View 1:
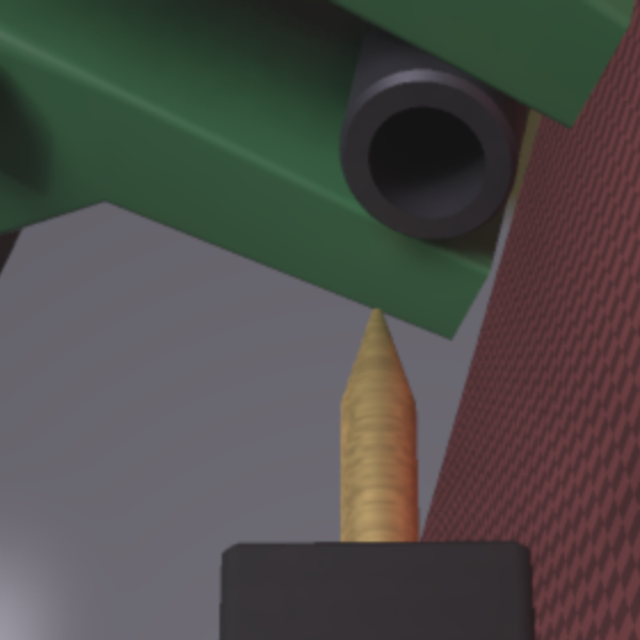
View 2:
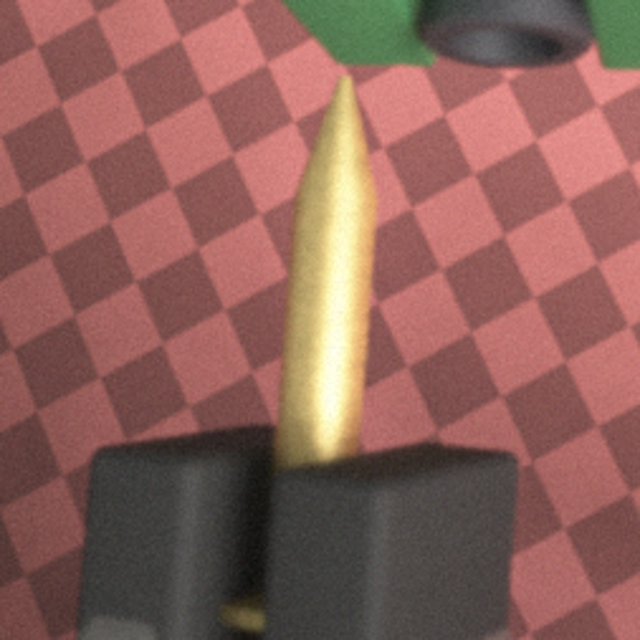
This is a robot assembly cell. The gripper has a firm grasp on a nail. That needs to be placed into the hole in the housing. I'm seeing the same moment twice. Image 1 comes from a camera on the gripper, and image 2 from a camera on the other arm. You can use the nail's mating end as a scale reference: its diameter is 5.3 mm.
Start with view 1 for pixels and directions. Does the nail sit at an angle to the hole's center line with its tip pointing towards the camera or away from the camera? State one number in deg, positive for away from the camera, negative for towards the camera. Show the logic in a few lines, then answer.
Tip at (377, 312)
10 mm back along its center line: (378, 432)
If it were straight, that would be at (355, 418)
The difference has a component of 10.5 px away from the camera
At about 10.34 px/mm, that's 10.5 / 10.34 = 1.0 mm
Its tail end leans asin(1.0 / 10) = 6° that way, so its tip points towards the camera
Answer: -6
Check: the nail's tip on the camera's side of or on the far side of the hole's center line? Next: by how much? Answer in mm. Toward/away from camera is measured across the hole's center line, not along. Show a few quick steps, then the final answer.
View 1: tip at (377, 312), hole at (426, 164)
View 2: tip at (345, 77), hole at (506, 46)
Let g be the gap along the axis, d the offset away from view 1's camera, and s the offset to the right in view 1
s ≈ -1.3 mm
In view 1 it looks 9.8 mm out along the axis: 0.6 g + 0.8 d + 0.01 s = 9.8
In view 2 it looks 2.5 mm out along the axis: 0.96 g + 0.1 d + 0.27 s = 2.5
Solving: g = 1.8 mm, d = 10.9 mm
Answer: 10.9 mm to the far side
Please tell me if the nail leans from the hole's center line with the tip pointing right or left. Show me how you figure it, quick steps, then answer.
Tip at (377, 312)
10 mm back along its center line: (378, 432)
If it were straight, that would be at (355, 418)
The difference has a component of 25.8 px right
At about 14.57 px/mm, that's 25.8 / 14.57 = 1.8 mm
Its tail end leans asin(1.8 / 10) = 10° that way, so its tip points left
Answer: left
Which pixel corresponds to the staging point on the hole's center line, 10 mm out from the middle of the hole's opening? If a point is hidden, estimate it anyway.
(405, 275)
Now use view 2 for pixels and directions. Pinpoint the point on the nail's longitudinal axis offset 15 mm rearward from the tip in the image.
(328, 301)
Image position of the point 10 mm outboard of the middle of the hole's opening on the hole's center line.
(501, 192)
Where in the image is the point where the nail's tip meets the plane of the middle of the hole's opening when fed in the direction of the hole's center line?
(346, 50)
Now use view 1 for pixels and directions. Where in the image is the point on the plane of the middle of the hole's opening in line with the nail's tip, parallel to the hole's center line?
(381, 294)
